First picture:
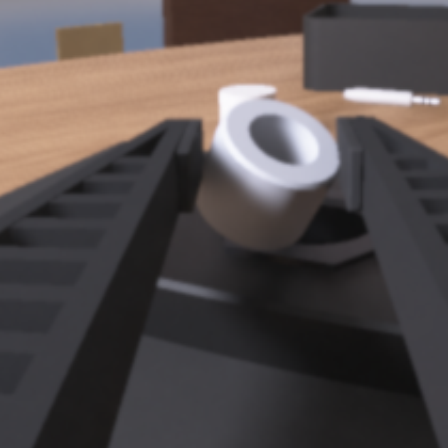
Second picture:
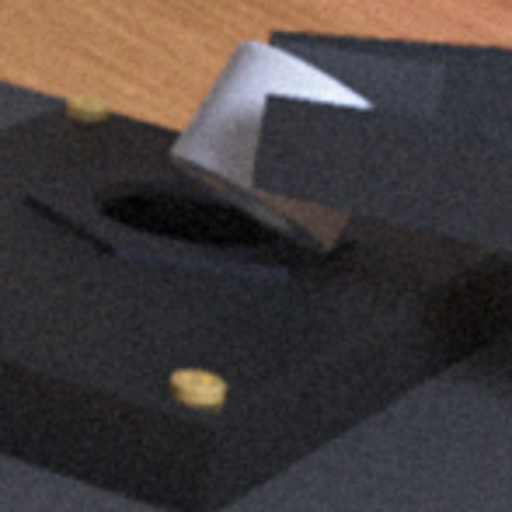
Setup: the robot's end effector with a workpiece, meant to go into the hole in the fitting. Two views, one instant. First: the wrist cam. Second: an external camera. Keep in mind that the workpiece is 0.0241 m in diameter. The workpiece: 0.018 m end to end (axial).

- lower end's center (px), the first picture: [251, 203]
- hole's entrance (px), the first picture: [313, 218]
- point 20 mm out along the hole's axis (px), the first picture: [313, 128]
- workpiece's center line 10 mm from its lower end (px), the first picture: [268, 168]
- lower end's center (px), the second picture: [247, 203]
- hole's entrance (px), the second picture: [191, 213]
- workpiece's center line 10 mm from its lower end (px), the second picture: [287, 138]
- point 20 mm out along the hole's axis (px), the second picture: [214, 71]
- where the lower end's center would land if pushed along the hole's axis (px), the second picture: [240, 249]
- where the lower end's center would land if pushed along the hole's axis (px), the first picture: [252, 232]

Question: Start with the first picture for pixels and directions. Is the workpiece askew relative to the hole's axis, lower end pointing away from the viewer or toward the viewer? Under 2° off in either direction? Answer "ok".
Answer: away

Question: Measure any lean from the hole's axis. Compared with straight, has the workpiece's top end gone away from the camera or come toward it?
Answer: Toward

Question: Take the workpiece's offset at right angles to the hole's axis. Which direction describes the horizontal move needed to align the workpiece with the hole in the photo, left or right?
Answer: Right

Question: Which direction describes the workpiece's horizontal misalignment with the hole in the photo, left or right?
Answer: Left

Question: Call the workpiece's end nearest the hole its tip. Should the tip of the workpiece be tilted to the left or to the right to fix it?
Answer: The tip should be tilted to the right.

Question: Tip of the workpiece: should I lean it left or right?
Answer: Right.

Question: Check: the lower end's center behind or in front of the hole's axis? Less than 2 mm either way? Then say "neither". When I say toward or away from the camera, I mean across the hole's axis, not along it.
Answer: in front

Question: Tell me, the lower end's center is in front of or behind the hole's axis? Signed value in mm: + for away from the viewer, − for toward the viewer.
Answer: -7

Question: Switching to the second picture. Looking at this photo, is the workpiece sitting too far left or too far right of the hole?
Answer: It's sitting too far right.

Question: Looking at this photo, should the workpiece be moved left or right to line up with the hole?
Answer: It should be moved left.
